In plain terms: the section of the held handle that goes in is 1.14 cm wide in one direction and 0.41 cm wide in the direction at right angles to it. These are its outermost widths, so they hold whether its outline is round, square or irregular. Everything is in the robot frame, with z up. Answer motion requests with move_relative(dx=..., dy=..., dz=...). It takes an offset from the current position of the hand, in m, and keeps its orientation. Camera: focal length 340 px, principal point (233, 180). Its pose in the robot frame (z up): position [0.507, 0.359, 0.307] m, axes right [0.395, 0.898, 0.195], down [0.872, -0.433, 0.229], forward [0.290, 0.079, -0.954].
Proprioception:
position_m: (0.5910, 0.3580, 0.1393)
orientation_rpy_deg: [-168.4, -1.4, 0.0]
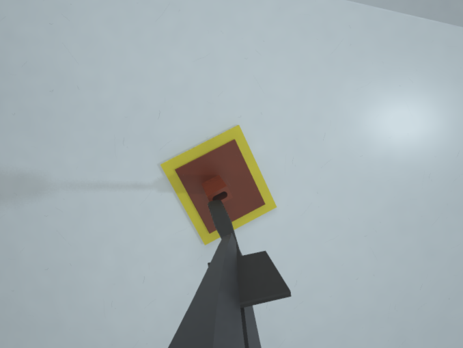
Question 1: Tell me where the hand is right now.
(0.5910, 0.3580, 0.1393)
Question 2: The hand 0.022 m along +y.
move_relative(dx=0.0000, dy=0.0220, dz=0.0000)
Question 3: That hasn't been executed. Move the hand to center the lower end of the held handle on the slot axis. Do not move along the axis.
move_relative(dx=-0.0011, dy=0.0058, dz=0.0000)
